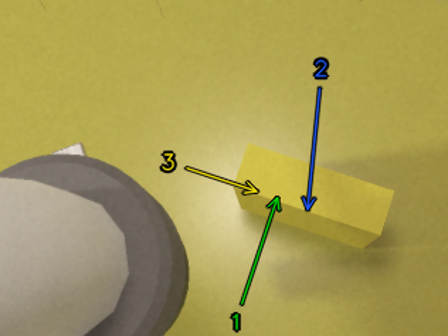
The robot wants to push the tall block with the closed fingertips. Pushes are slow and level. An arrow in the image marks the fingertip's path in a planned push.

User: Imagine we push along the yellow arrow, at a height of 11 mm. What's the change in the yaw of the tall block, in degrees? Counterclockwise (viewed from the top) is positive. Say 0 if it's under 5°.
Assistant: 0
